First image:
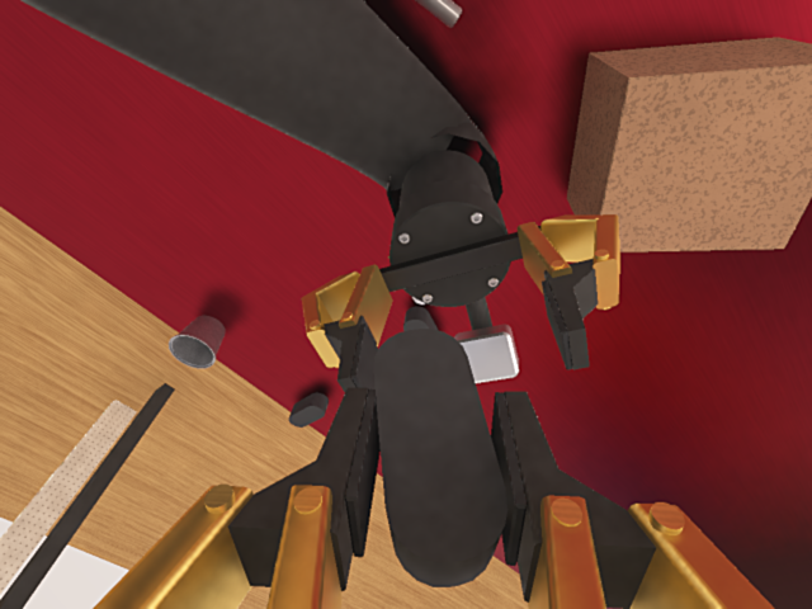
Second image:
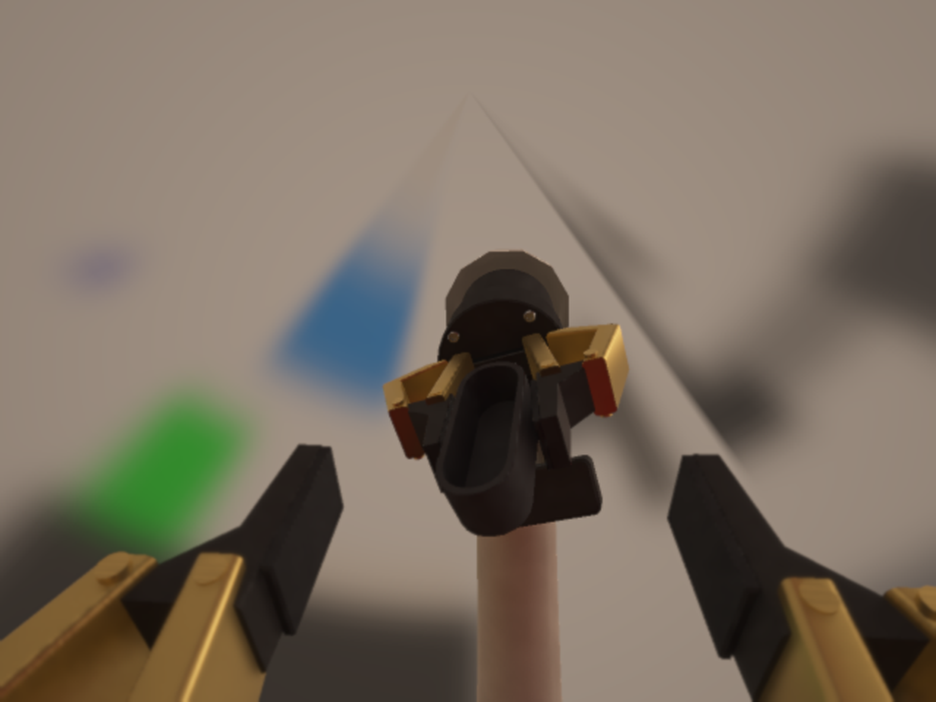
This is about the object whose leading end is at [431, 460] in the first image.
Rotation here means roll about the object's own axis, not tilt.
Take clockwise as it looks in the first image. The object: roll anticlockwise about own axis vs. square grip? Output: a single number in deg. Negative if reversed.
10
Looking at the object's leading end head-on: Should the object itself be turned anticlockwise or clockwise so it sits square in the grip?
anticlockwise
